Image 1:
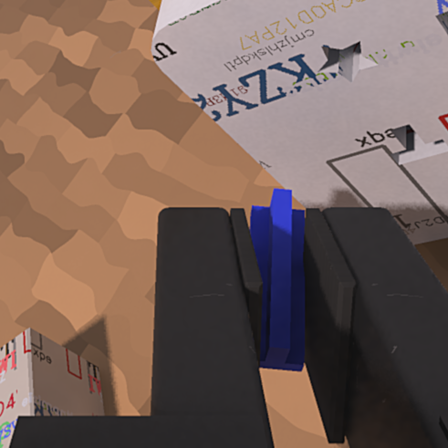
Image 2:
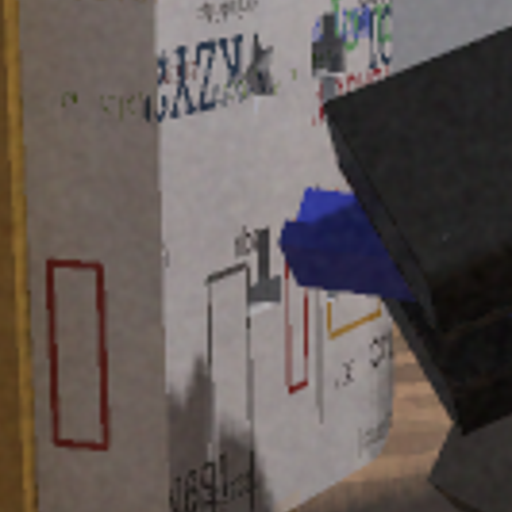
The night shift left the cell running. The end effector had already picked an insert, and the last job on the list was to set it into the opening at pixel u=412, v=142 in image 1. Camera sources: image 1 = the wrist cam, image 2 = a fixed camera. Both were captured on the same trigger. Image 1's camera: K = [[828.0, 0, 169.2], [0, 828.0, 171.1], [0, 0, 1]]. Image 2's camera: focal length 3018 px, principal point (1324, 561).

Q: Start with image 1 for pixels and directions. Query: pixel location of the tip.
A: (279, 203)
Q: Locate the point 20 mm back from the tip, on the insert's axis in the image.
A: (276, 326)
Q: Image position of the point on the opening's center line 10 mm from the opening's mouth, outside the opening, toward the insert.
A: (412, 197)
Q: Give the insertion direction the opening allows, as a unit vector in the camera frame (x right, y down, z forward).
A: [0.16, -0.81, 0.56]
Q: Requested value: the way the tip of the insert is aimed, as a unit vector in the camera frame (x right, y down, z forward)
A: [0.09, -0.83, 0.55]
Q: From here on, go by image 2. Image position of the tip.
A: (298, 229)
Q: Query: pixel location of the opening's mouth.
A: (263, 270)
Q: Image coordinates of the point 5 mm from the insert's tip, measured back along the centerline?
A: (349, 236)
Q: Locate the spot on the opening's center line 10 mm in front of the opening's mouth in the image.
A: (359, 277)
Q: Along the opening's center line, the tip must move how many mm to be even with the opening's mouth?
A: 10.7 mm
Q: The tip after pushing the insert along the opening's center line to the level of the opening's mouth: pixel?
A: (190, 221)
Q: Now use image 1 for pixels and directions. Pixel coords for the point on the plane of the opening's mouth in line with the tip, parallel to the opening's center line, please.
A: (285, 146)
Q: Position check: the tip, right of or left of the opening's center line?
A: Left
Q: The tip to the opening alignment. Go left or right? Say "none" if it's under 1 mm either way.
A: Right
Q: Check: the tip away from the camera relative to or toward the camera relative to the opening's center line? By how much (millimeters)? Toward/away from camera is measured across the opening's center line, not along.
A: Away, 2.6 mm
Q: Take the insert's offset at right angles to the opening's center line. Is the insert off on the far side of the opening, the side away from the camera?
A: Yes
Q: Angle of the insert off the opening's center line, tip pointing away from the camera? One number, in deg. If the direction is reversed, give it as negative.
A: -2
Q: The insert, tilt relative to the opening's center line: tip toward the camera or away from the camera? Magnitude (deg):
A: Toward, 2°
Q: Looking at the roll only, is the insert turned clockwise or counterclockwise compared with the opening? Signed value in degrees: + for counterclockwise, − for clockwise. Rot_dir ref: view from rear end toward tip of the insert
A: -40
